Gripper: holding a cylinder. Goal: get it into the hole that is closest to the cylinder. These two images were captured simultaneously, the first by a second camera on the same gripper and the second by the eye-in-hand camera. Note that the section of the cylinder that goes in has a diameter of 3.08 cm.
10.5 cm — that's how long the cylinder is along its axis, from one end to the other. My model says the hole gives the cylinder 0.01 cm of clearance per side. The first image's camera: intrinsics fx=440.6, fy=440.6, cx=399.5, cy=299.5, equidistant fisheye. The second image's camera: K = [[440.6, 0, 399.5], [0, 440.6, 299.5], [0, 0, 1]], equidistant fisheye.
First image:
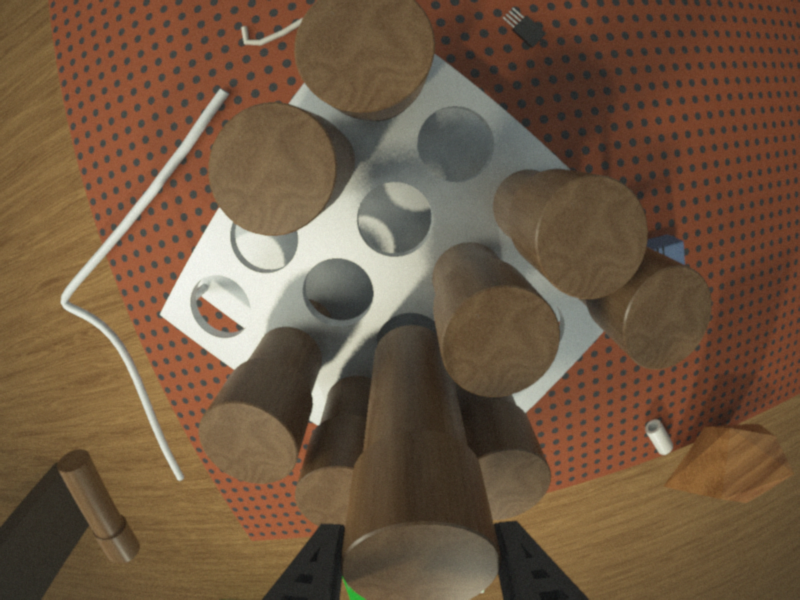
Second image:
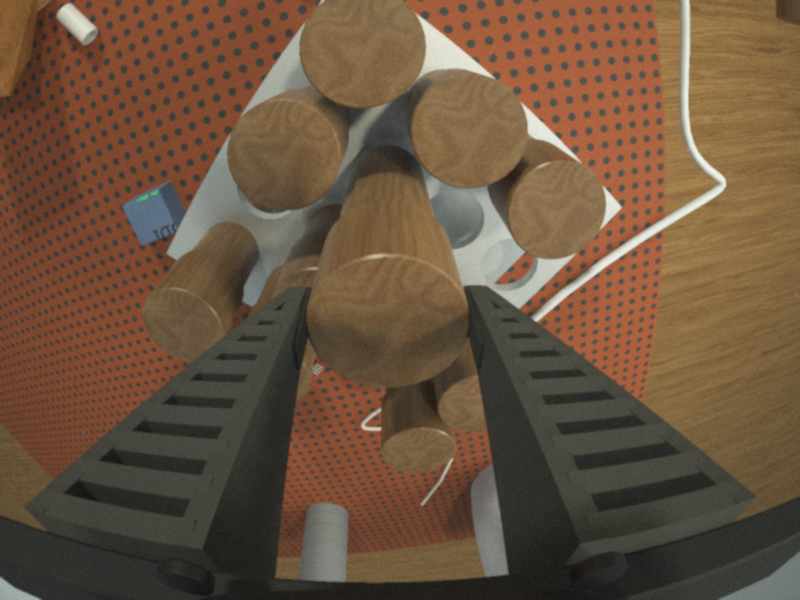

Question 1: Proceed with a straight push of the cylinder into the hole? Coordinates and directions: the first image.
Yes. It's lined up and straight, so slide it straight in.
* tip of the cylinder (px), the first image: (411, 359)
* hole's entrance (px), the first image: (410, 345)
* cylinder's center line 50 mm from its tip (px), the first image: (414, 430)
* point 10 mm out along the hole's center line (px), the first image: (410, 355)
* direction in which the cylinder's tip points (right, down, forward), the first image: [0.00, -0.33, 0.94]
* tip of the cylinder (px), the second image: (387, 179)
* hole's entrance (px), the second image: (387, 171)
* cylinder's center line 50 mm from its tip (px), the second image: (387, 225)
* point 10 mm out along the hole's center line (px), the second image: (387, 177)
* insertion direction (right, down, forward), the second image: [-0.03, -0.54, 0.84]
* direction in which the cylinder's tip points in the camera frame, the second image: [-0.03, -0.54, 0.84]
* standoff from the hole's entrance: 14 mm
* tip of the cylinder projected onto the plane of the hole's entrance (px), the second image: (386, 171)
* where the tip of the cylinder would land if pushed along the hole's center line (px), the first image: (410, 345)
